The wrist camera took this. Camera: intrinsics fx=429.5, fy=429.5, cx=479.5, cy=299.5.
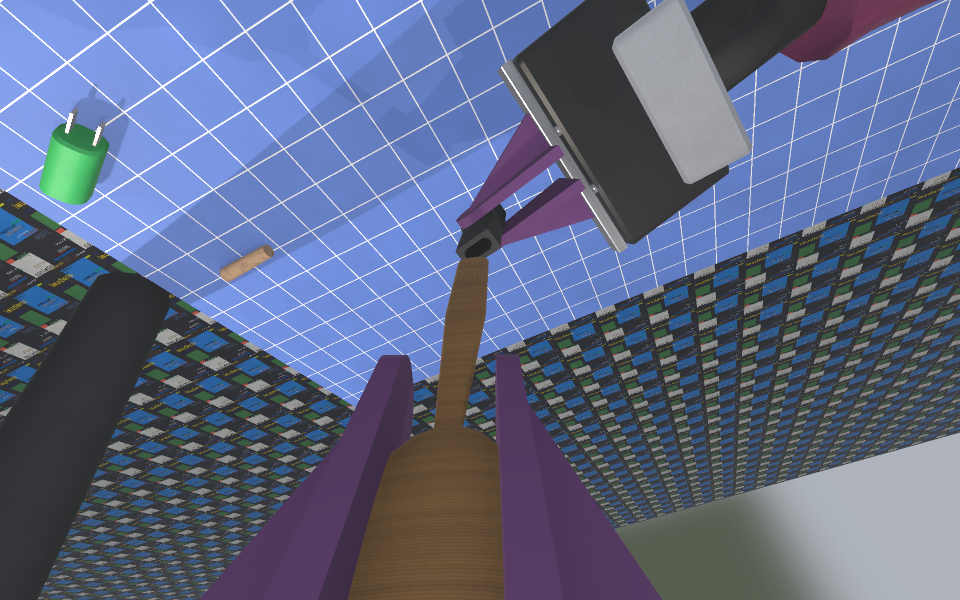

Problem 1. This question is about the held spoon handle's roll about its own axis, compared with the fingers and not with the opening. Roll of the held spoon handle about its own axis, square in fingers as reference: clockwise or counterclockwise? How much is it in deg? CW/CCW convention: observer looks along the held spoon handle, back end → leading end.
counterclockwise, 7°
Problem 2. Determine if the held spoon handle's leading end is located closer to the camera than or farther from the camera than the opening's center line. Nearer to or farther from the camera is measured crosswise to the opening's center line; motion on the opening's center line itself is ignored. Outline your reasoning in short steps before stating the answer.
Leading end at (473, 260), opening at (478, 249)
Gap along the axis ≈ 25.0 mm
Pushed straight in, it lands at (478, 241)
Its miss has a component of 7.7 px closer to the camera
Scale that way ≈ 2.1 px/mm
Offset = 7.7 / 2.1 = 3.7 mm
So: closer
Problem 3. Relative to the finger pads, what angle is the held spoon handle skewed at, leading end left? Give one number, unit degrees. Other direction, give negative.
-1
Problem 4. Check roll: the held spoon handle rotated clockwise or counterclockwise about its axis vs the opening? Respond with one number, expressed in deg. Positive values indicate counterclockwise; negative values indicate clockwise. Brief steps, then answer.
Across its leading end, its midline runs from (465, 261) to (482, 259)
Matched to the opening, that would run from (466, 265) to (481, 255)
So it's rolled about 29° clockwise
So: -29
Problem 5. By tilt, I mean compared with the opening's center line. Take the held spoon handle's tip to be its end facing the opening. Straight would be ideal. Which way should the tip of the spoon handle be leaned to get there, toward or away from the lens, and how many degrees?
Toward the lens, 2°
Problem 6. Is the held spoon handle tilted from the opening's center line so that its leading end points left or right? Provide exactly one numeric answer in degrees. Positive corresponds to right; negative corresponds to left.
-1
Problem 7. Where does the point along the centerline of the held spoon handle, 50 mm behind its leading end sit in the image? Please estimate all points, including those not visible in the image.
(465, 314)
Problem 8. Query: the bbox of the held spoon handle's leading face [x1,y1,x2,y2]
[465, 256, 482, 263]
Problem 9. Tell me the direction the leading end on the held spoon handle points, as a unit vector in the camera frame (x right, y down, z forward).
[0.04, -0.41, 0.91]
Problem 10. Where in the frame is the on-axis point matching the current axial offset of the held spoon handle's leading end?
(473, 268)
